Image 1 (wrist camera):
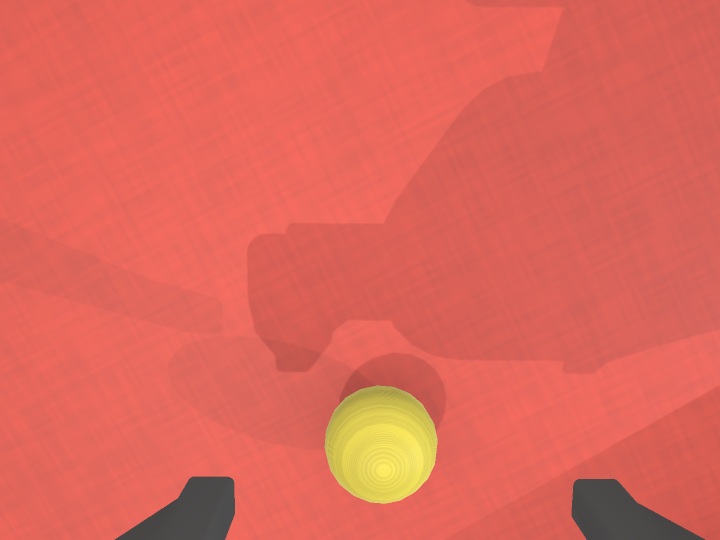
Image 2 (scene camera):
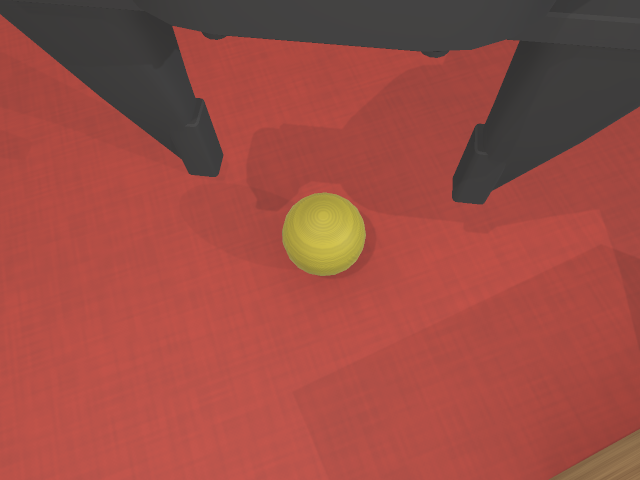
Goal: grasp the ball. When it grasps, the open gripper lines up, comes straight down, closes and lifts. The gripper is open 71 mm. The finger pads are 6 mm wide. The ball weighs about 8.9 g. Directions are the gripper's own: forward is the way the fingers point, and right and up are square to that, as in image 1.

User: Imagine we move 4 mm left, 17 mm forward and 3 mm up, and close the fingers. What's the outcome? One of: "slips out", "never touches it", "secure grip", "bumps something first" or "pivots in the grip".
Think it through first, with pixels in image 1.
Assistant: Open fingertips: (233, 445) and (528, 446)
Their height above the table: 32 mm
Way in: clear.
Between the pads: nothing. They close 3 mm short of it.
Answer: never touches it

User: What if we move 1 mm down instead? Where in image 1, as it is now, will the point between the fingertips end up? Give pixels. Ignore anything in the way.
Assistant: (403, 501)

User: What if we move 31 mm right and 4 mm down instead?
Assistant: (550, 516)

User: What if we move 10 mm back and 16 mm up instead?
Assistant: (409, 448)
